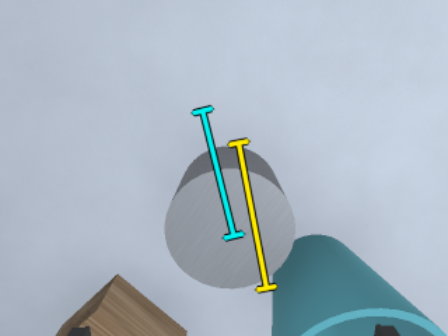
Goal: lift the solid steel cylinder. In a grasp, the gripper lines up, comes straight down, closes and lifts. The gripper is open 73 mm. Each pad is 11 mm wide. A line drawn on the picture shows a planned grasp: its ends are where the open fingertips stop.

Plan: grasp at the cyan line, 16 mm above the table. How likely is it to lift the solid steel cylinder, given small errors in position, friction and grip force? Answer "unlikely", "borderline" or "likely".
unlikely
